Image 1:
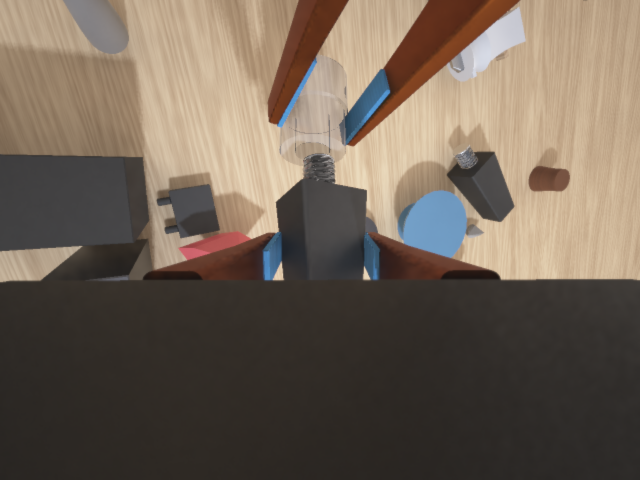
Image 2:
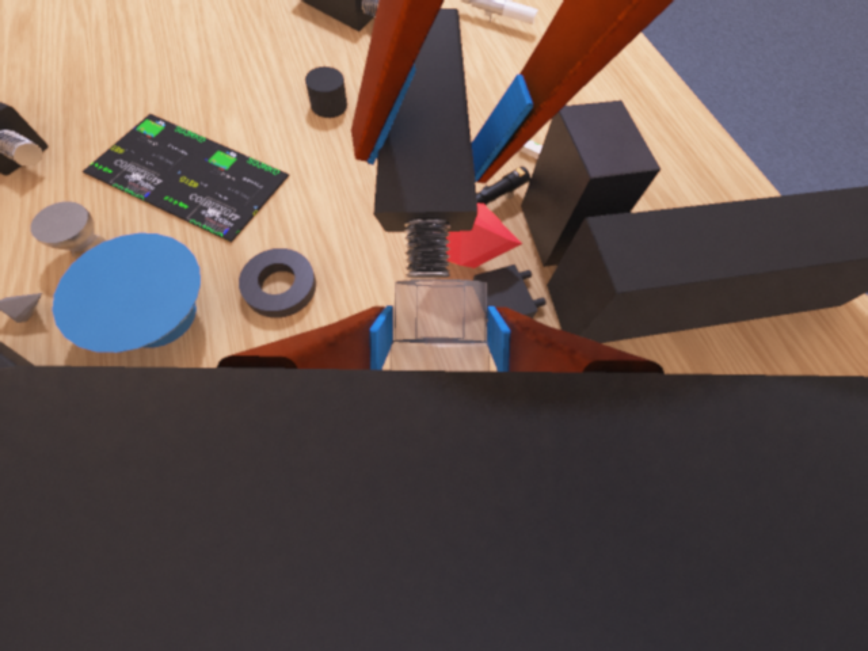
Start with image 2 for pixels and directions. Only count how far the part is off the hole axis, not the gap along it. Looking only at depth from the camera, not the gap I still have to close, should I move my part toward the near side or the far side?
Toward the near side.

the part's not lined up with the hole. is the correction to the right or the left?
to the right

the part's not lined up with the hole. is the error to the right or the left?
to the left

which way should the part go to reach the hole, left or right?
right
